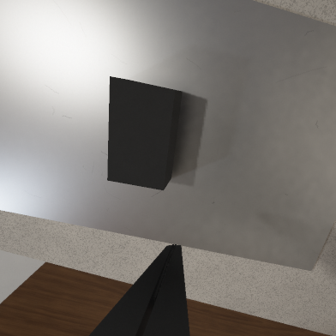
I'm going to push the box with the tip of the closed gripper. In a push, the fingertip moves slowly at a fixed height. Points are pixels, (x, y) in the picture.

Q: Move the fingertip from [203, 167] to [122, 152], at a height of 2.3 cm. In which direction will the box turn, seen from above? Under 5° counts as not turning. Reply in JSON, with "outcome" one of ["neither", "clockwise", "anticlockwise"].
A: {"outcome": "clockwise"}
